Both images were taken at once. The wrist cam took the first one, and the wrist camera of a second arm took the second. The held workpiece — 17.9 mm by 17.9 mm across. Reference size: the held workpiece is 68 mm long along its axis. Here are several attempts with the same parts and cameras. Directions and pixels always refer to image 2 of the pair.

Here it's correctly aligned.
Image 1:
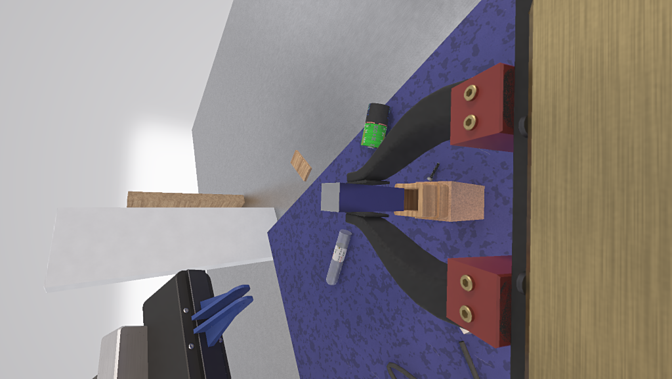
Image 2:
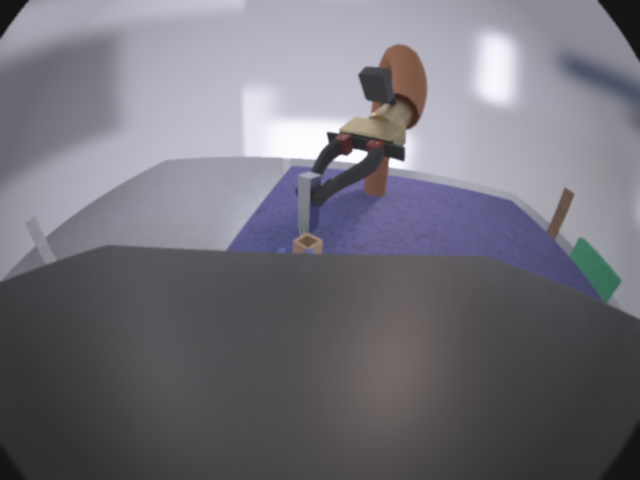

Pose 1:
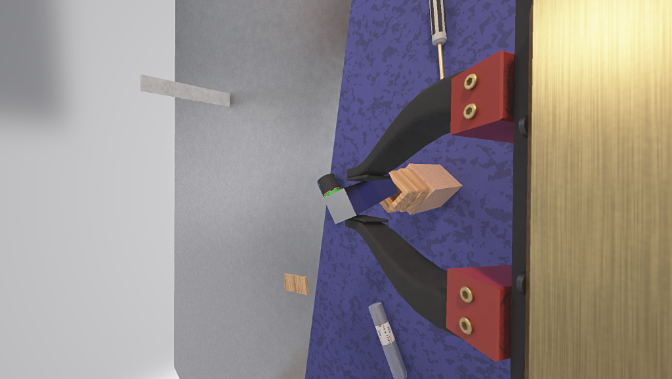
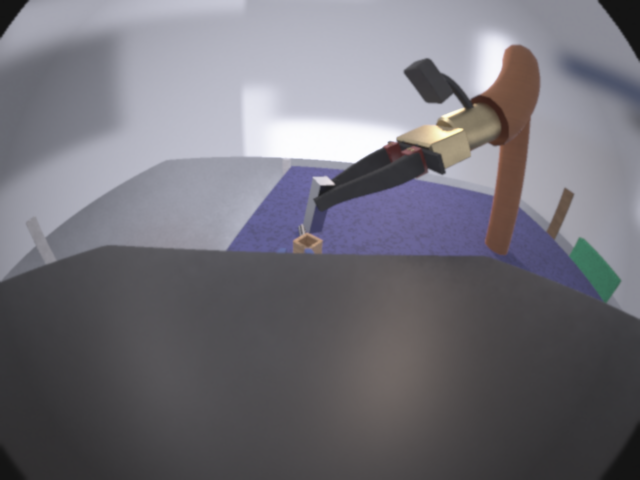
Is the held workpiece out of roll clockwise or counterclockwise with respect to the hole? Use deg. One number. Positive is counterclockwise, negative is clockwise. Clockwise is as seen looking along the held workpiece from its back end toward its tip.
-23

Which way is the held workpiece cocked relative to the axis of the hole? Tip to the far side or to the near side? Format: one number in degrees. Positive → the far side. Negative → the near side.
7

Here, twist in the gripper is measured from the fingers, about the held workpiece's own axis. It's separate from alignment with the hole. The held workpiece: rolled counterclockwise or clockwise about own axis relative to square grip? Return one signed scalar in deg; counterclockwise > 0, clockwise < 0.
23

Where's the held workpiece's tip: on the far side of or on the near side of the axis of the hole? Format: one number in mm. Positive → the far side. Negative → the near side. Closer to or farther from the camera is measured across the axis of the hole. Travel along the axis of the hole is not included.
6.2
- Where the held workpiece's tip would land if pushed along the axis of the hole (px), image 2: [311, 238]
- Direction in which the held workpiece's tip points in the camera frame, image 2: [-0.19, 0.73, 0.66]

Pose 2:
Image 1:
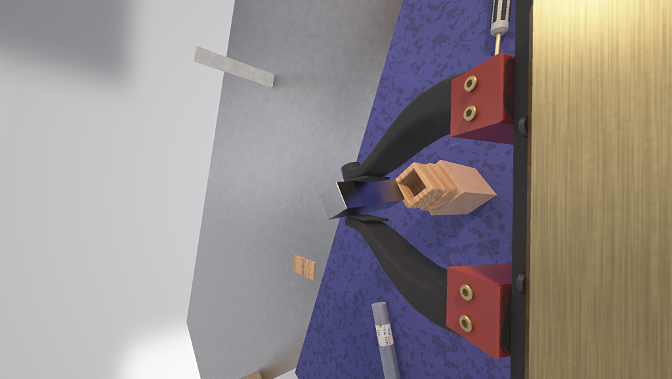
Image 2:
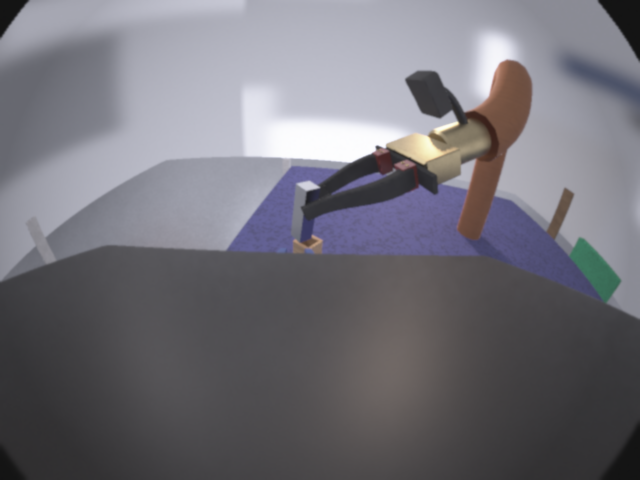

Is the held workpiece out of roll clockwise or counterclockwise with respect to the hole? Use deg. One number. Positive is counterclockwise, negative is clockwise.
-10

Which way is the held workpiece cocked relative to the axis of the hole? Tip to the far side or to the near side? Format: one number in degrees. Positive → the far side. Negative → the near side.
5

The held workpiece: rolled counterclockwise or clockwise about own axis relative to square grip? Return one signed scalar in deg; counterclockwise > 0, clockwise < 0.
27

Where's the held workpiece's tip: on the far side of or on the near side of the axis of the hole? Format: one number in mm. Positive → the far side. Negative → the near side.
-9.4
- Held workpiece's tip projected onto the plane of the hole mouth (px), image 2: [301, 244]
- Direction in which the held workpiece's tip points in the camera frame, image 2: [-0.13, 0.77, 0.62]

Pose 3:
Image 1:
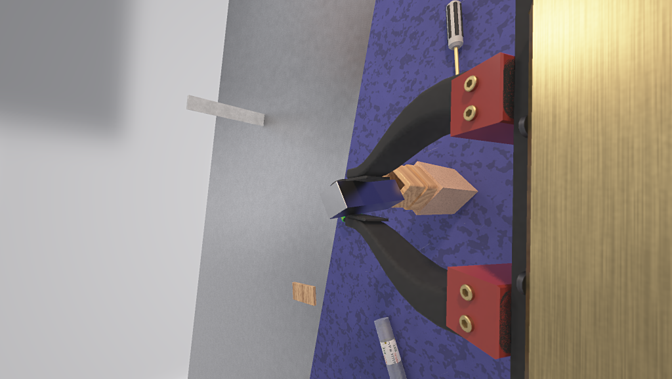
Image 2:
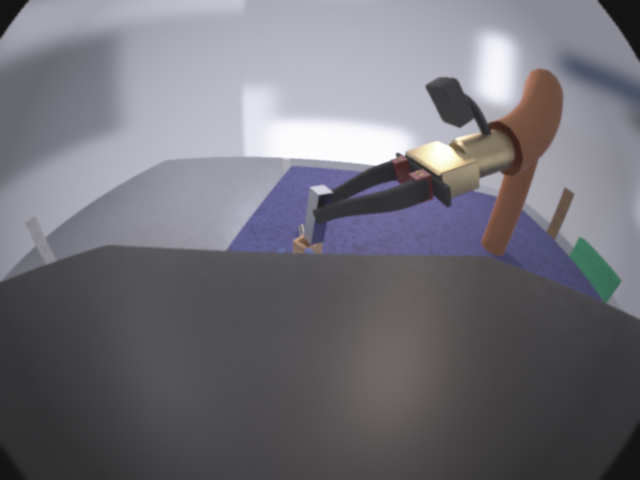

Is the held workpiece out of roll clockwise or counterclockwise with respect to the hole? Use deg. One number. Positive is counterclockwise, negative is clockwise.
-18

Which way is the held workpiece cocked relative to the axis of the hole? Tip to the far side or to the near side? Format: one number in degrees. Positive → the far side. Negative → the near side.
5

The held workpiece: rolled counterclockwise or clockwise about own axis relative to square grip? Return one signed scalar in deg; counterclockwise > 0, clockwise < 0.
28

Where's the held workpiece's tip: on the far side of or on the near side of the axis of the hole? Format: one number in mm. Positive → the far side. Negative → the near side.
-7.3
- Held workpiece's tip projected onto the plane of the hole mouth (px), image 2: [313, 244]
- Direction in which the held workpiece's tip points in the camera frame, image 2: [-0.12, 0.77, 0.63]
